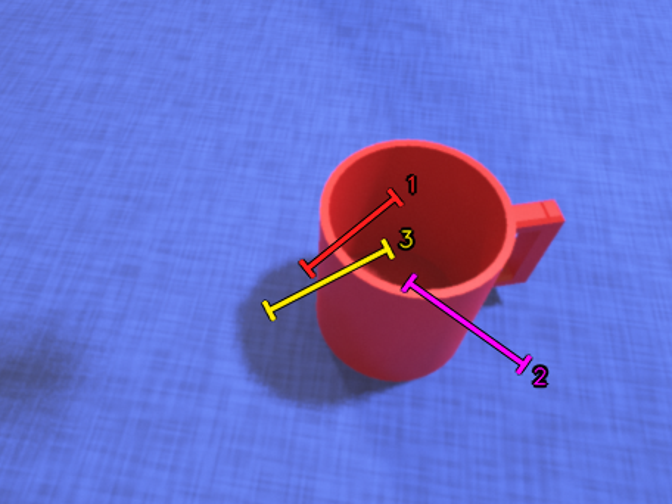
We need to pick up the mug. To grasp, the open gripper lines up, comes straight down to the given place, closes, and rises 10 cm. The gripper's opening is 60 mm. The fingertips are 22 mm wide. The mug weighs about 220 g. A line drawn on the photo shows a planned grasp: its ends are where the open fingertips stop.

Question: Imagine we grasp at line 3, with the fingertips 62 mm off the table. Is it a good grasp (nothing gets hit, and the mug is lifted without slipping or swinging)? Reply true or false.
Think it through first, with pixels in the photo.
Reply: Open fingertips: (269, 310) and (387, 249)
Way in: clear.
The fingers overlap it by 27 mm from their tips.
Width at the pads: 6 mm
Once gripped, the pads press on it about 5° from head-on.
Weight: about 220 g
Center of mass: (412, 272), 43 mm horizontally from the middle of where it's gripped
The pads can hold that.
Answer: true
